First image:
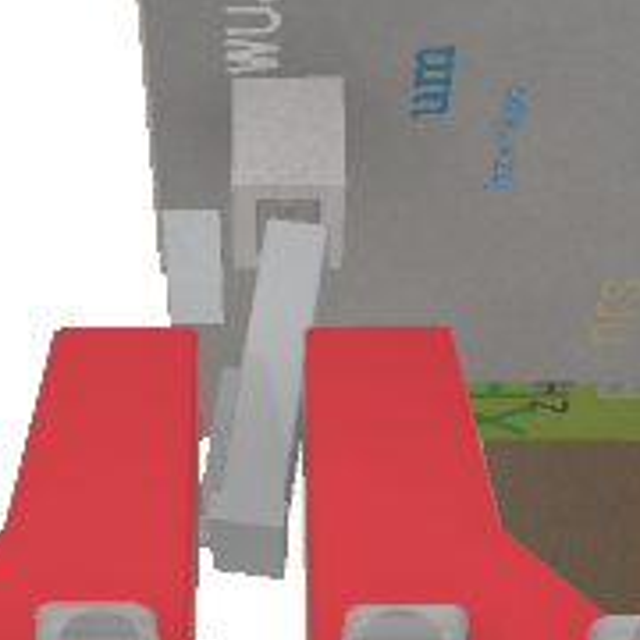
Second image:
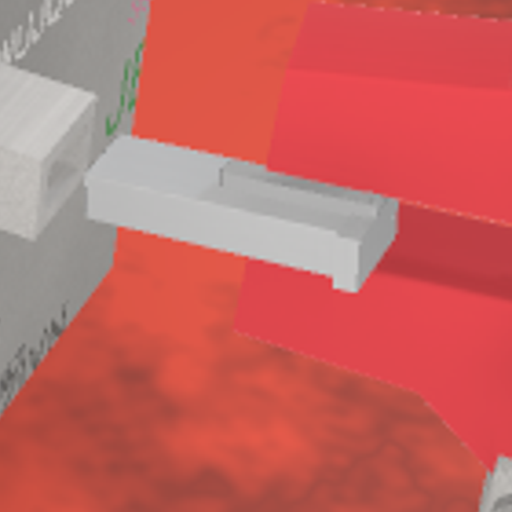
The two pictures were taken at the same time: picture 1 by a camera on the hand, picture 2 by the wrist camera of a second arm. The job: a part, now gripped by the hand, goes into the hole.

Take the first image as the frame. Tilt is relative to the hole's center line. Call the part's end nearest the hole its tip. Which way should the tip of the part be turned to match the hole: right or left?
Left

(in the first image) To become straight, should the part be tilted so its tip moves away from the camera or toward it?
It should be tilted so its tip moves away from the camera.

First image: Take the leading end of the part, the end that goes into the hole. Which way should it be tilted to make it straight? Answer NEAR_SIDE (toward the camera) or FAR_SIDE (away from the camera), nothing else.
FAR_SIDE

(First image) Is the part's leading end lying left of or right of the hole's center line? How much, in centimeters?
0.08 cm right

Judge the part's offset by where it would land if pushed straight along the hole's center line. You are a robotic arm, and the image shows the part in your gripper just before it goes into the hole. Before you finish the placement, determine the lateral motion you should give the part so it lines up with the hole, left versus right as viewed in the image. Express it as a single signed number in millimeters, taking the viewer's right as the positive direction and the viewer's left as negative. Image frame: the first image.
-0.8 mm

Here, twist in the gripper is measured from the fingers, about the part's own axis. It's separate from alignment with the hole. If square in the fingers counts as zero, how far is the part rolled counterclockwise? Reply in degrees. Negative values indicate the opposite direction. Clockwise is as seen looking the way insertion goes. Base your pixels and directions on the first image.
0

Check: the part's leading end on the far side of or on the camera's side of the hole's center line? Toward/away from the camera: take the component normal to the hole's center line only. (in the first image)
camera's side

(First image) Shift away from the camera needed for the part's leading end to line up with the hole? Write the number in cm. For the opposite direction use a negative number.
0.15
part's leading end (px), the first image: [298, 245]
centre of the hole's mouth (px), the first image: [288, 227]
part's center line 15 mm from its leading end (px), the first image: [267, 424]
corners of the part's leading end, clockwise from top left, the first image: [267, 215], [330, 222], [328, 274], [268, 267]
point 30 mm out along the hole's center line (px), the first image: [290, 594]
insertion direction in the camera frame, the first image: [0.03, -0.86, 0.51]
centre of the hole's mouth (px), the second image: [65, 167]
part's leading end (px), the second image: [100, 175]
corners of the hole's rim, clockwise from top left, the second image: [86, 121], [80, 168], [44, 213], [49, 166]
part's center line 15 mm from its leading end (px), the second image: [265, 213]
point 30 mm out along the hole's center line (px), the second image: [402, 284]
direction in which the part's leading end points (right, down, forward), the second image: [-0.86, -0.30, 0.42]
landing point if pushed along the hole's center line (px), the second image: [72, 165]
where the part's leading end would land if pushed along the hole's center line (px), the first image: [298, 215]

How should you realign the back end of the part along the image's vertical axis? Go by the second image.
Tilt it down

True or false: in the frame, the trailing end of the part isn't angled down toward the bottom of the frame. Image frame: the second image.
True

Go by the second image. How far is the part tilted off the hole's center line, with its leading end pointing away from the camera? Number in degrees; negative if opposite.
7

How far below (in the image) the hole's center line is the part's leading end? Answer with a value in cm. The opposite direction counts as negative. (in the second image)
-0.04
